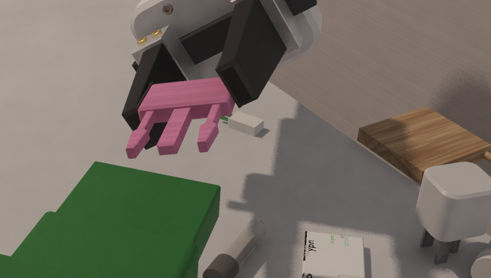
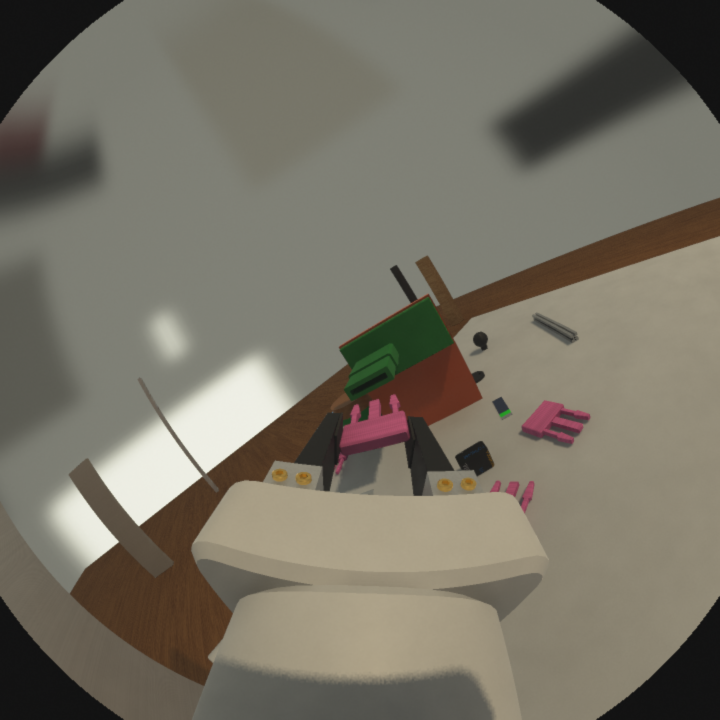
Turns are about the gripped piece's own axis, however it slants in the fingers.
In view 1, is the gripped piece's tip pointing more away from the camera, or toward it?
toward
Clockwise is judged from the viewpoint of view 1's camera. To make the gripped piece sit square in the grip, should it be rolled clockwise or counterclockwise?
counterclockwise
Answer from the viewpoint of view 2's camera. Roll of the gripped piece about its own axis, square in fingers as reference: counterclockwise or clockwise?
counterclockwise
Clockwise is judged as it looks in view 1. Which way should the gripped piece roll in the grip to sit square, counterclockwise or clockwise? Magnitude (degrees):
20 degrees counterclockwise
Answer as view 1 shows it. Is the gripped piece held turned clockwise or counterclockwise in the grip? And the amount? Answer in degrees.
20 degrees clockwise
